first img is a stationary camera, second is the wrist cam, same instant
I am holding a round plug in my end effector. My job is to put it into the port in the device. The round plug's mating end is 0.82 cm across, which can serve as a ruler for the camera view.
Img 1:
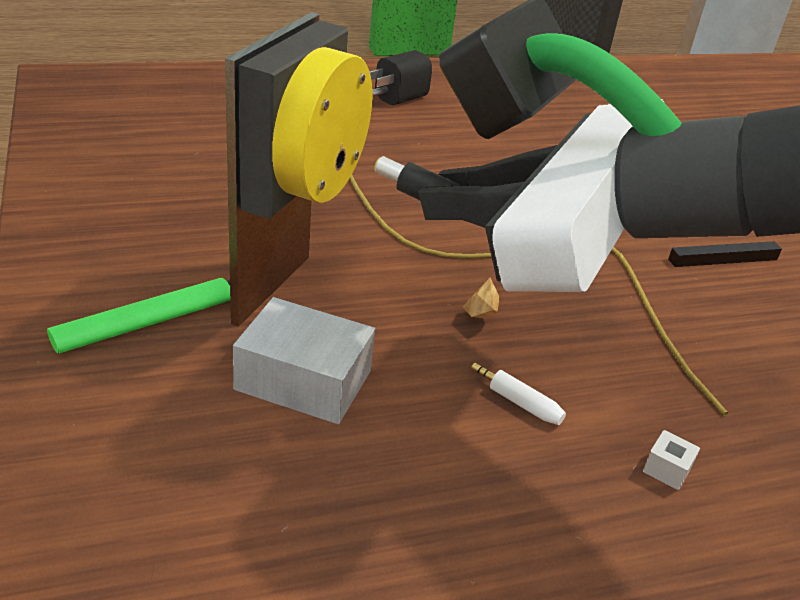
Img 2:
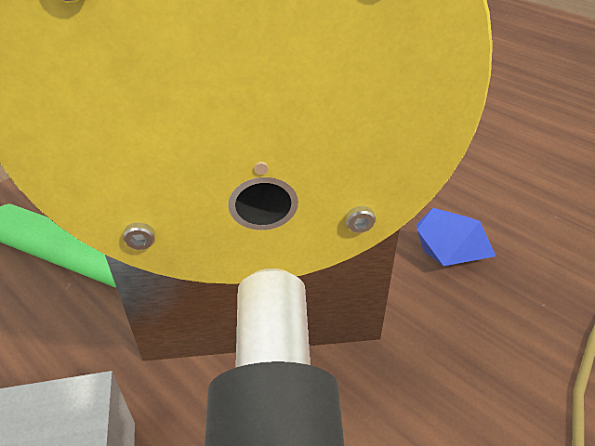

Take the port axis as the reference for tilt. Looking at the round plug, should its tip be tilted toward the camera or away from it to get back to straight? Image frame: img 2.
away
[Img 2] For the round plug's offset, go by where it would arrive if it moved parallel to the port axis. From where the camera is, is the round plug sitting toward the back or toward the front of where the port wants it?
front
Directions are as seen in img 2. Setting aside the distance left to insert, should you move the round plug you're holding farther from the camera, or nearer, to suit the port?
Farther
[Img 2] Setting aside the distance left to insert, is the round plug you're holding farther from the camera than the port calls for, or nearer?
Nearer
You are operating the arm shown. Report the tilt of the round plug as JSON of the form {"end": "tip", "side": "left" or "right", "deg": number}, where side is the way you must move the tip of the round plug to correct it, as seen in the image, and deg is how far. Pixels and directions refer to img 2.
{"end": "tip", "side": "left", "deg": 3}
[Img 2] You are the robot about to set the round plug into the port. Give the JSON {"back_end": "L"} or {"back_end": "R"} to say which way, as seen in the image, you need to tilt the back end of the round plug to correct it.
{"back_end": "R"}
